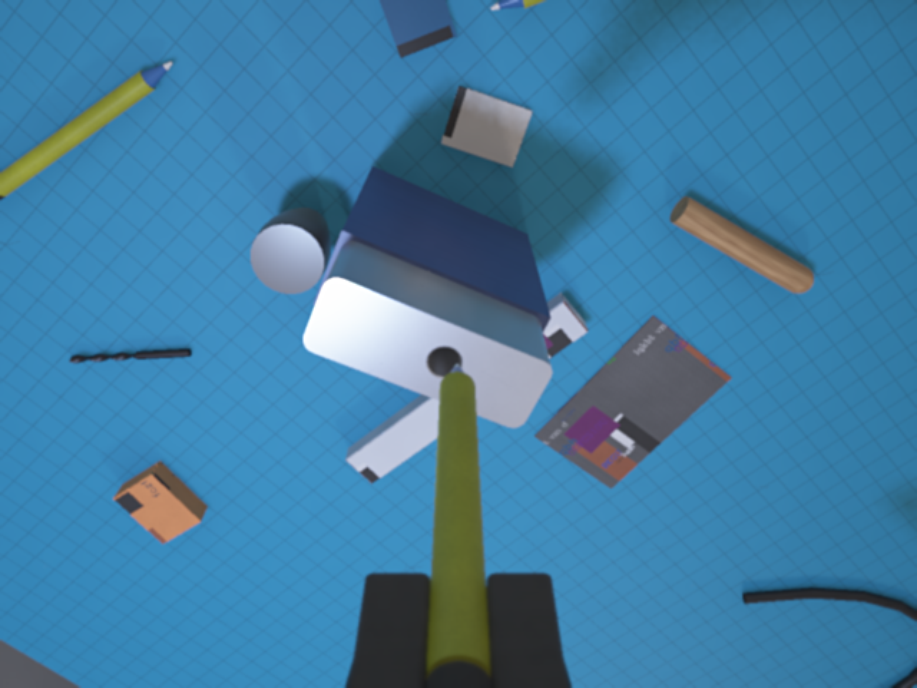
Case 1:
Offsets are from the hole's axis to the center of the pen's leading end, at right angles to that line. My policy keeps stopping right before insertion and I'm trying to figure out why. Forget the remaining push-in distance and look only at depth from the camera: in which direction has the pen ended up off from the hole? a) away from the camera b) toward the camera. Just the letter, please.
b

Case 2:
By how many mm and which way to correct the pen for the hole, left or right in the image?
3.5 mm left

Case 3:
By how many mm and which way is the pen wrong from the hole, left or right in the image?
3.5 mm right

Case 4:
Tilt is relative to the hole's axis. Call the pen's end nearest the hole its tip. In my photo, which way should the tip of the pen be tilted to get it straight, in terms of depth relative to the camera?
Toward the camera

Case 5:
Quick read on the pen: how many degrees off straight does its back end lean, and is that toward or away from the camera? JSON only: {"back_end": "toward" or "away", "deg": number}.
{"back_end": "toward", "deg": 3}
